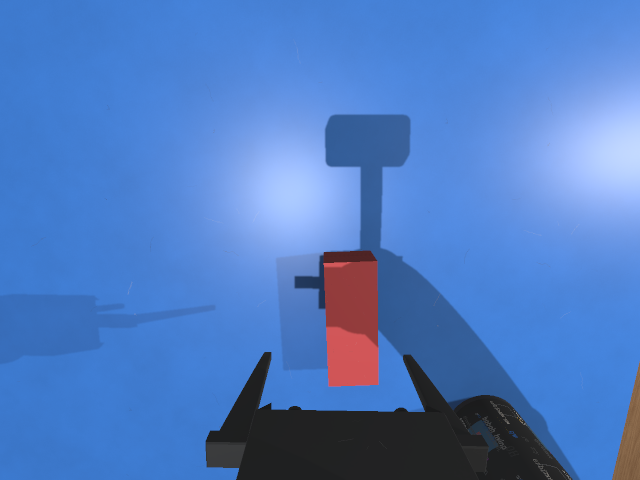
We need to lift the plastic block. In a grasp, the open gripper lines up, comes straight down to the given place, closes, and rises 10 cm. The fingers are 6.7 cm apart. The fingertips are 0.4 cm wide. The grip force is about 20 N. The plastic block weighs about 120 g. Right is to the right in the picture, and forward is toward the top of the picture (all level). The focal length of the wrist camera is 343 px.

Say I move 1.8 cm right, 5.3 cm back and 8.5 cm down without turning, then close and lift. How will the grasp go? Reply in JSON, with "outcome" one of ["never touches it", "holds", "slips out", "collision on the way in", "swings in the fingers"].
{"outcome": "holds"}

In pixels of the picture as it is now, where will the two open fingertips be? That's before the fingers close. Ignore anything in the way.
(312, 360) and (397, 362)

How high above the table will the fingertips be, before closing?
3.1 cm
